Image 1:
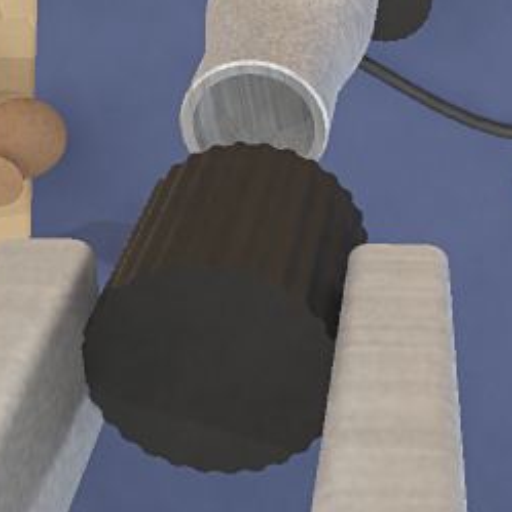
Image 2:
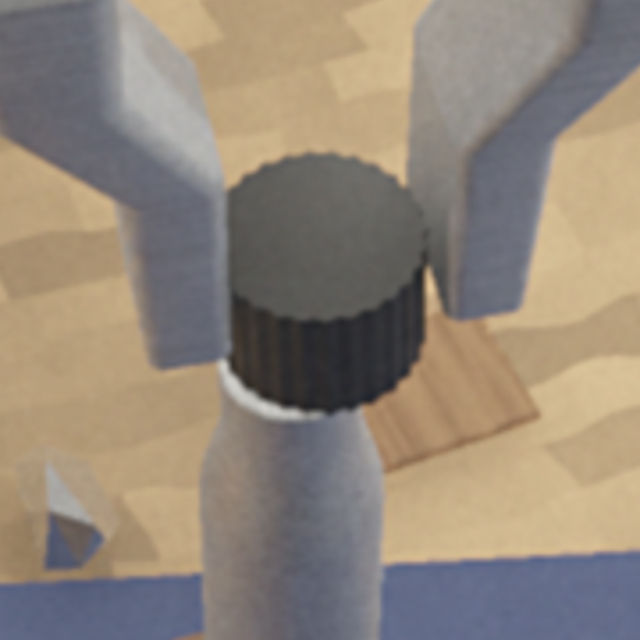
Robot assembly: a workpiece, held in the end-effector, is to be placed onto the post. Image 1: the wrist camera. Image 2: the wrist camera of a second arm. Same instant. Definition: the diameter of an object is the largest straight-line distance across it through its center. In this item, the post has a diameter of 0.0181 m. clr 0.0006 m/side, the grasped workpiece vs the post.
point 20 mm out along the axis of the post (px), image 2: (291, 258)
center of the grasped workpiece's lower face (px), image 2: (321, 329)
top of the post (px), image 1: (253, 127)
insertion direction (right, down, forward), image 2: [0.05, 0.67, 0.74]
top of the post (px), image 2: (291, 360)
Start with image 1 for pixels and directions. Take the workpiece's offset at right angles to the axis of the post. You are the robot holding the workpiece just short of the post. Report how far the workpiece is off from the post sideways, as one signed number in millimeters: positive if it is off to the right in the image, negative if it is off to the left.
+3.9 mm
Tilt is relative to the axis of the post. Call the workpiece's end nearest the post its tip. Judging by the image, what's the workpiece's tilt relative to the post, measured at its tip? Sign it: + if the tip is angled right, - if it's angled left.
2°
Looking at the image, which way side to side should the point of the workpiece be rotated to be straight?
Left
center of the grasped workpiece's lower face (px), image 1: (255, 238)
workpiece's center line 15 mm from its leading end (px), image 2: (318, 250)
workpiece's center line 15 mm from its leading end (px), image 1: (219, 346)
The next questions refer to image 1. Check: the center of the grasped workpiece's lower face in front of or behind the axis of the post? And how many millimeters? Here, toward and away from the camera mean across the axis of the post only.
behind, 4.6 mm
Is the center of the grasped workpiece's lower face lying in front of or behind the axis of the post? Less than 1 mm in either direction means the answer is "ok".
behind
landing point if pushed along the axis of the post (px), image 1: (275, 166)
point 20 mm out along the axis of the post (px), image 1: (214, 244)
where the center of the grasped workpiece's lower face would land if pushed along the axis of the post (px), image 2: (320, 392)
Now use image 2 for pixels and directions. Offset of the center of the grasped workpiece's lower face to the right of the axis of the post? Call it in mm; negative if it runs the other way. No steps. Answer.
3.6
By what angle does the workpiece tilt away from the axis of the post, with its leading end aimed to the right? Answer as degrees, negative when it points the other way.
2
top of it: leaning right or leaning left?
left
